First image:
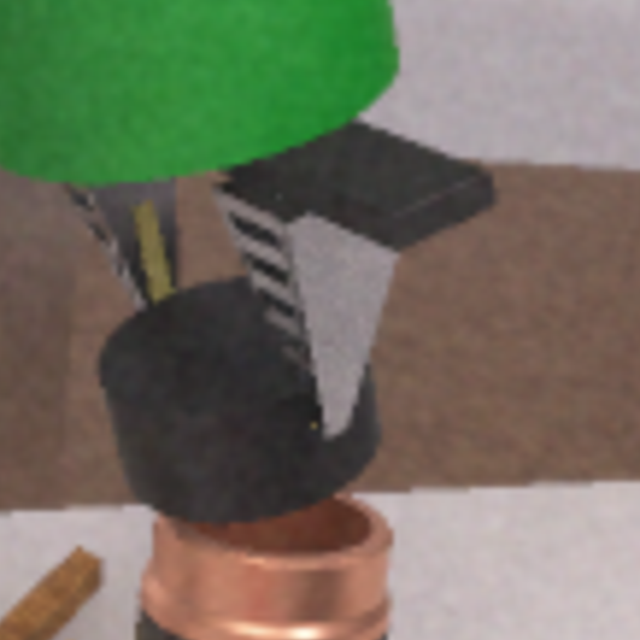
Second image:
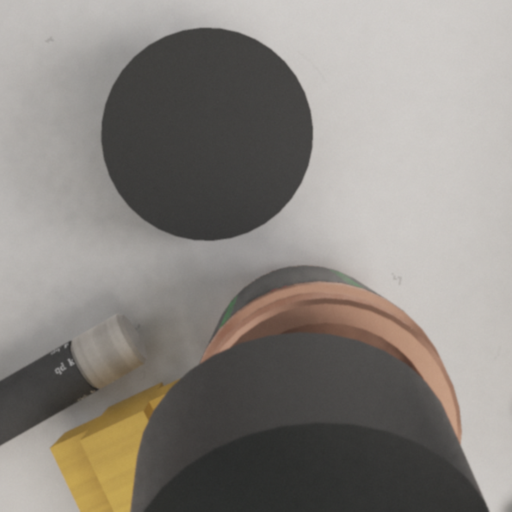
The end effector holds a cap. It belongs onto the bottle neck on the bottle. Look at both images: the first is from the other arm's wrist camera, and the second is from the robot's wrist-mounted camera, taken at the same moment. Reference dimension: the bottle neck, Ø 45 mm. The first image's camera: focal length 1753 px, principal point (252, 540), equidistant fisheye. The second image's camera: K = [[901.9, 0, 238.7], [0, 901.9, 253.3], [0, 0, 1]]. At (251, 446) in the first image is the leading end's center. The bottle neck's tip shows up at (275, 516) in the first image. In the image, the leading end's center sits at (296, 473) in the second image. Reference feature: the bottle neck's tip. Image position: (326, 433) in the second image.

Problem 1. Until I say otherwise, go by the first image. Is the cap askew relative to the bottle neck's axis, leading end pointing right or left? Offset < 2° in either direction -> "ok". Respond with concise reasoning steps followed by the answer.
Leading end at (251, 446)
20 mm back along its center line: (233, 355)
If it were straight, that would be at (262, 343)
The difference has a component of 27.6 px left
At about 5.52 px/mm, that's 27.6 / 5.52 = 5.0 mm
Its back end leans asin(5.0 / 20) = 14° that way, so its leading end points right
Answer: right
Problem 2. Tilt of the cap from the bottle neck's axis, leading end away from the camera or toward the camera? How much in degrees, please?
away, 16°
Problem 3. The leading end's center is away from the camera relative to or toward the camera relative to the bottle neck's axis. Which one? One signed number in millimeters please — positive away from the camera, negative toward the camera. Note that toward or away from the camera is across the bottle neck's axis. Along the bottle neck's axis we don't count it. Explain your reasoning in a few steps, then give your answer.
The first image: leading end at (251, 446), bottle neck at (275, 516)
The second image: leading end at (296, 473), bottle neck at (326, 433)
Let g be the gap along the axis, d the offset away from the first image's camera, and s the offset to the right in the first image
s ≈ -5.8 mm
In the first image it looks 12.5 mm out along the axis: 0.94 g + 0.35 d = 12.5
In the second image it looks 4.5 mm out along the axis: 0.24 g - 0.78 d - 0.58 s = 4.5
Solving: g = 12.4 mm, d = 2.4 mm
Answer: +2.4
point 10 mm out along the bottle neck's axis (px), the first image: (280, 466)
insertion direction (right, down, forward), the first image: [-0.10, 0.93, 0.37]
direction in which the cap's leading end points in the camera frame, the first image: [0.16, 0.80, 0.58]
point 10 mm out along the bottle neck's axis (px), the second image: (331, 448)
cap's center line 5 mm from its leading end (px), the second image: (299, 494)
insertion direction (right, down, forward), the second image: [0.03, -0.04, 1.00]
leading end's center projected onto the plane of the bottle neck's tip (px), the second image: (294, 452)
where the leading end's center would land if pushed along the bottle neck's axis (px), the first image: (244, 509)
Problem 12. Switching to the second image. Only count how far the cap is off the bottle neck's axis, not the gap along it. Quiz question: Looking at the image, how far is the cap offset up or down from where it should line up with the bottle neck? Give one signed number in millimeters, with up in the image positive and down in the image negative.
-3.3 mm
